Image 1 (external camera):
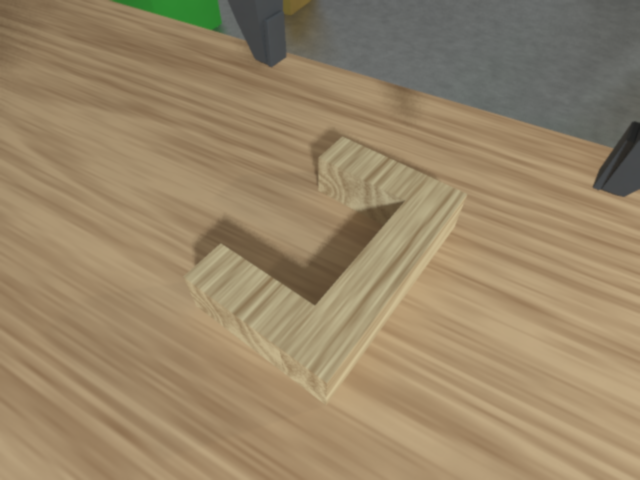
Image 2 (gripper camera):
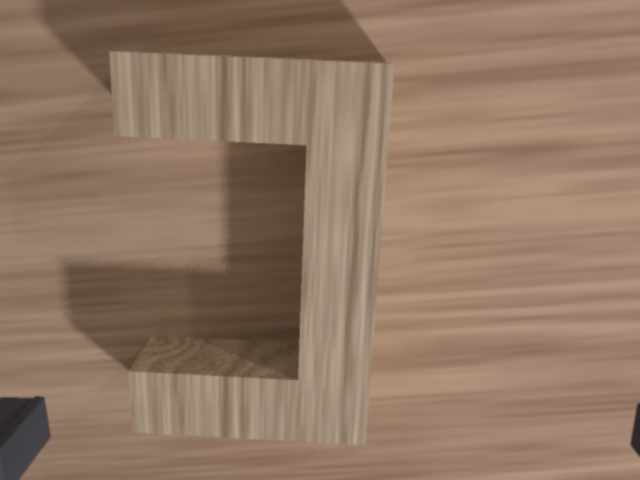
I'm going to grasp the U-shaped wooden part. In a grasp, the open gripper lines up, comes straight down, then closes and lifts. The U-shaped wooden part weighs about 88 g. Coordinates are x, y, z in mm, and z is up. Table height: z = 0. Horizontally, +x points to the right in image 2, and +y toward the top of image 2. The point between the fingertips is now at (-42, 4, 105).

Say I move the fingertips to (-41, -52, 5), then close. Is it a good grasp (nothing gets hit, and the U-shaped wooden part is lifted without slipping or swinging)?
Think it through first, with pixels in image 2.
Open fingertips: (194, 390) and (483, 394)
Their height above the table: 5 mm
Way in: a finger hits the U-shaped wooden part at (175, 434).
Answer: No

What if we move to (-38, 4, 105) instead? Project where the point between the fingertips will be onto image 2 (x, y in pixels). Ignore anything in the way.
(358, 419)

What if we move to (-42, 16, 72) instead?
(337, 290)
